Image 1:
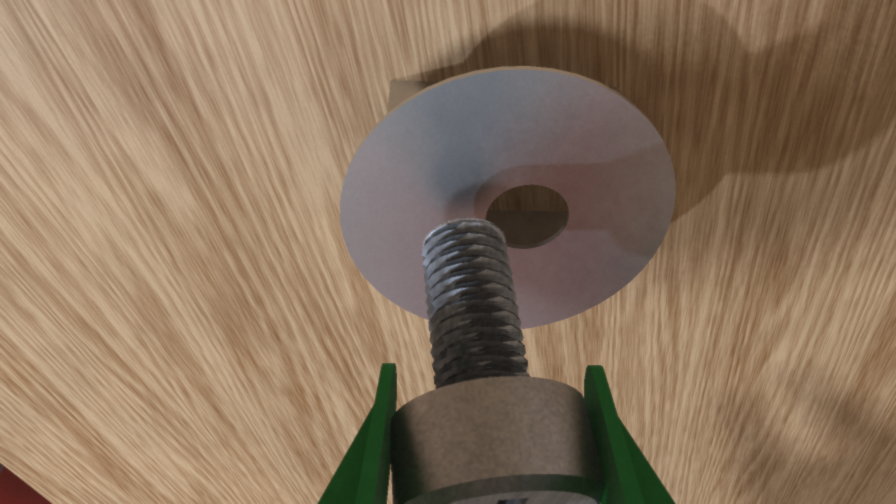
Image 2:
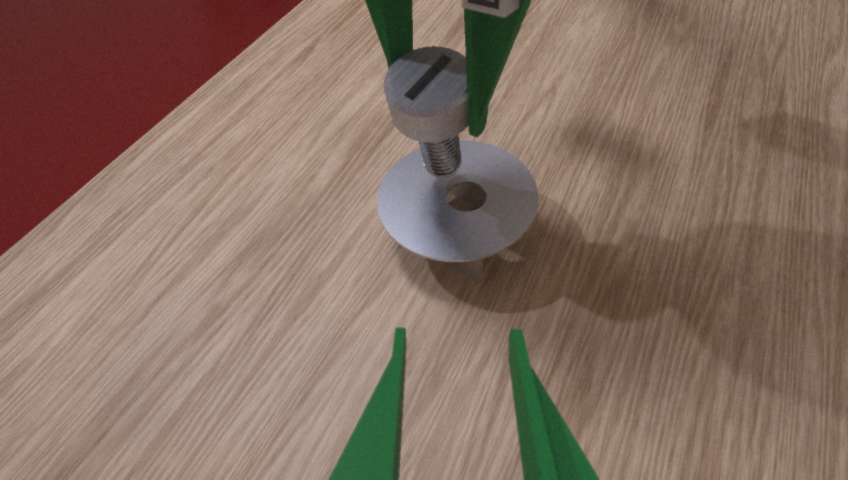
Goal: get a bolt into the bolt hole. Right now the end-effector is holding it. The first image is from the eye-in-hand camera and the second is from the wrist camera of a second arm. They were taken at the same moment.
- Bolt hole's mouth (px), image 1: (527, 218)
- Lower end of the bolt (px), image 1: (463, 242)
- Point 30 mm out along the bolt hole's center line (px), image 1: (542, 306)
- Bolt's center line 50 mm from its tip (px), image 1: (492, 454)
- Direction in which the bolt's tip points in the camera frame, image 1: [-0.10, -0.80, 0.59]
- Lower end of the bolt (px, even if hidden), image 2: (442, 162)
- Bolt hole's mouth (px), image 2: (466, 196)
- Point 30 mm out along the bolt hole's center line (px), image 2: (465, 153)
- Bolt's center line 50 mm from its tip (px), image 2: (431, 96)
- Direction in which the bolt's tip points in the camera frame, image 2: [0.13, 0.43, 0.89]
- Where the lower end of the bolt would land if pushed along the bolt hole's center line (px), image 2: (443, 179)
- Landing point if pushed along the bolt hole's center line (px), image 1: (461, 208)
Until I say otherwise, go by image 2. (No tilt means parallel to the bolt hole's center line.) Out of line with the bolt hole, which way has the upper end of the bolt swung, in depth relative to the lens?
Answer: Toward the lens
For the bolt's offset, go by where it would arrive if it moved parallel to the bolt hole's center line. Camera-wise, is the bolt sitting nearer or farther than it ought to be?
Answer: farther
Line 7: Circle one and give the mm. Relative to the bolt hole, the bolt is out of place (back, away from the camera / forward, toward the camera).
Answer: Back, away from the camera, 12.7 mm
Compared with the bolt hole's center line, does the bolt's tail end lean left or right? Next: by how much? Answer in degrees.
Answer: Left, 3 degrees
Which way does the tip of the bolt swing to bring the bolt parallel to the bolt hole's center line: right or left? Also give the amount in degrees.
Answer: Left, 3 degrees
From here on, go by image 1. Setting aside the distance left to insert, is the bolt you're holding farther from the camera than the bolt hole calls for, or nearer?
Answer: Nearer
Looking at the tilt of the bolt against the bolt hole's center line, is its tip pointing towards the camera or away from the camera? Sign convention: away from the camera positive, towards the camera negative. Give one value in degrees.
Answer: -12
